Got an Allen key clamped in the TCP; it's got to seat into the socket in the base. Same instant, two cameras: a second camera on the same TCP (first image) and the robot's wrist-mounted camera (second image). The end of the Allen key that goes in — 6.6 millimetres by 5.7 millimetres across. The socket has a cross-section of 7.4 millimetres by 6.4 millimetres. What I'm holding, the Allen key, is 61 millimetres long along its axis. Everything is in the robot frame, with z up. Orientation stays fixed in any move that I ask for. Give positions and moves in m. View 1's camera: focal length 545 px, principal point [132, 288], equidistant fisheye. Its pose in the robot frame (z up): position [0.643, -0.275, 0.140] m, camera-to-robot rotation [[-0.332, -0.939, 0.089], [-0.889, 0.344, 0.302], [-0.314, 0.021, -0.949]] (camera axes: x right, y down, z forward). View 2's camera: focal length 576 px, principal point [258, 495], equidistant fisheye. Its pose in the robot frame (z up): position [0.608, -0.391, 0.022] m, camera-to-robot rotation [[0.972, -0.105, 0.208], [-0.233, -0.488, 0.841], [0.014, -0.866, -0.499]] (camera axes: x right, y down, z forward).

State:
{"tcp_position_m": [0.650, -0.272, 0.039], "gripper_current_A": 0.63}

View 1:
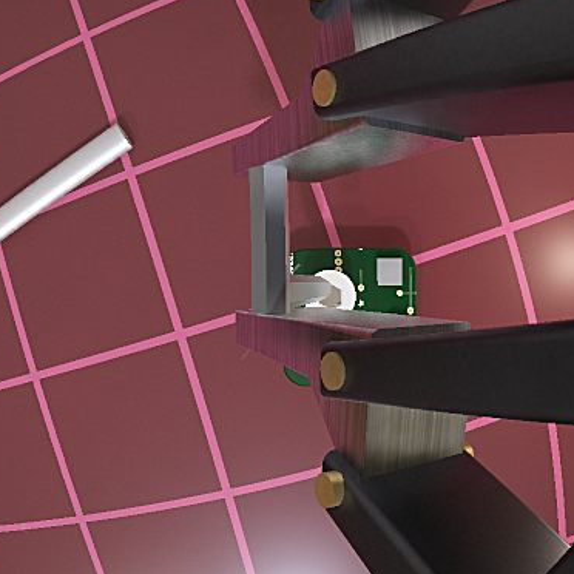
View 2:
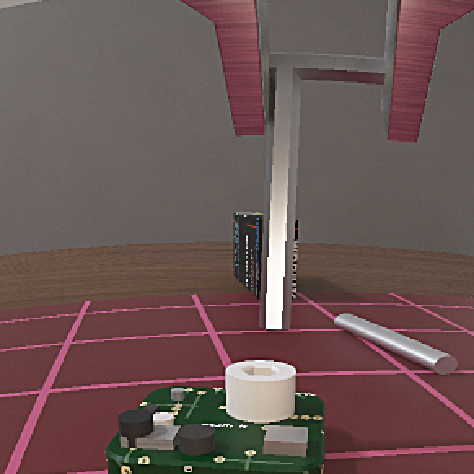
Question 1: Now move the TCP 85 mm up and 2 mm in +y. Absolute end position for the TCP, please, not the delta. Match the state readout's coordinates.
[0.650, -0.270, 0.124]
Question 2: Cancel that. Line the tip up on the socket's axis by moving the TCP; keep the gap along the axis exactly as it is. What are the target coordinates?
[0.647, -0.274, 0.039]
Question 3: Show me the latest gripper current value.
0.63 A
